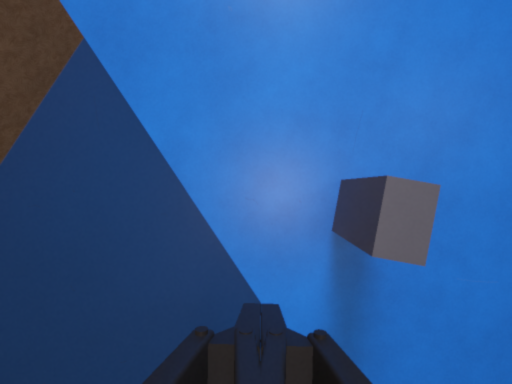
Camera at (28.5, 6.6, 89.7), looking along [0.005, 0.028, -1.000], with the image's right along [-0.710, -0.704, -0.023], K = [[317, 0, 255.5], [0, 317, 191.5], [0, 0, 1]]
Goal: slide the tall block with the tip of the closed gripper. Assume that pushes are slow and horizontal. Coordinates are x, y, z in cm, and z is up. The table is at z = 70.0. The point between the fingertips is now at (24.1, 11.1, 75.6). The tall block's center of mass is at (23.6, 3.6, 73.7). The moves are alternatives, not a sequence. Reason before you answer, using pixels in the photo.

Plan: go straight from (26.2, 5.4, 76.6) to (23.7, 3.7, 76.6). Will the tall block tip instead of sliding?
Center of mass: (373, 213)
Path: (322, 205) to (396, 219)
The push is 6.6 cm up, and the edge of the base is 1.0 cm past the center of mass.
Tipping takes table friction over about 0.2, and most tables have more.
Answer: Yes

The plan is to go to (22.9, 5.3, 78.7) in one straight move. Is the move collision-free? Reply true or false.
Path of the gripper's tip: (260, 327) to (402, 274)
Height above the table: 5.6 cm to 8.7 cm
Nothing is in the way.
Answer: true
